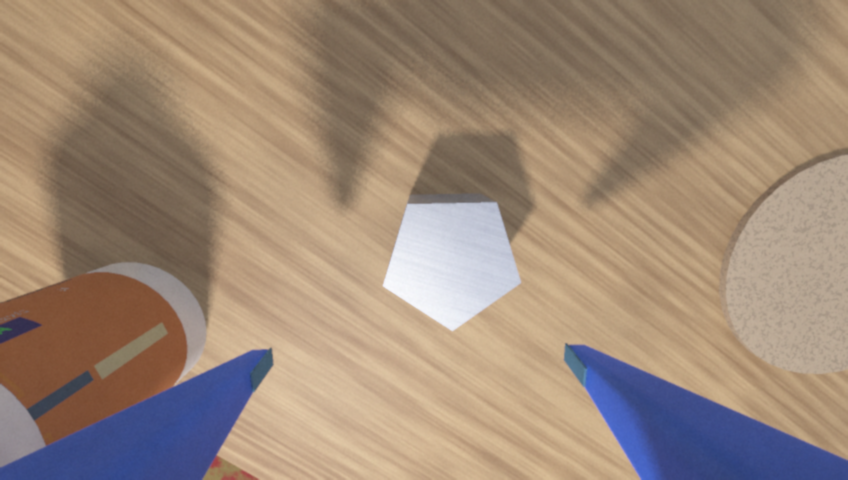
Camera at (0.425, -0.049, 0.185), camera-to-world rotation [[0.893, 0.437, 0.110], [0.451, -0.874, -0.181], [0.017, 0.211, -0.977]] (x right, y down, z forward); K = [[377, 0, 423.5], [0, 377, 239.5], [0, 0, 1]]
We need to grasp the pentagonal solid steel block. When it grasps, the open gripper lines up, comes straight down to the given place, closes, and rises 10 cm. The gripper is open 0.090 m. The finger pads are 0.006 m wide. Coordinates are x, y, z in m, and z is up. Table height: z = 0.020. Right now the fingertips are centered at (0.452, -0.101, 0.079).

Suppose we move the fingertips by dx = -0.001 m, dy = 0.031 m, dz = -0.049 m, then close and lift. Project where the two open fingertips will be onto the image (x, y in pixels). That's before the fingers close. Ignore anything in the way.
(341, 234) and (555, 232)

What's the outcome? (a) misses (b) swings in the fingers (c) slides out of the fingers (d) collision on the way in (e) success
e

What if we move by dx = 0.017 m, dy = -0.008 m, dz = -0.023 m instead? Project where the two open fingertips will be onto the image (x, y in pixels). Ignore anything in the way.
(329, 361) and (567, 357)

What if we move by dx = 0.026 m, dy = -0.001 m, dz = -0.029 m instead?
(362, 345) and (590, 342)

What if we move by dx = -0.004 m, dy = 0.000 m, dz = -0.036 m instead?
(298, 306) and (522, 303)
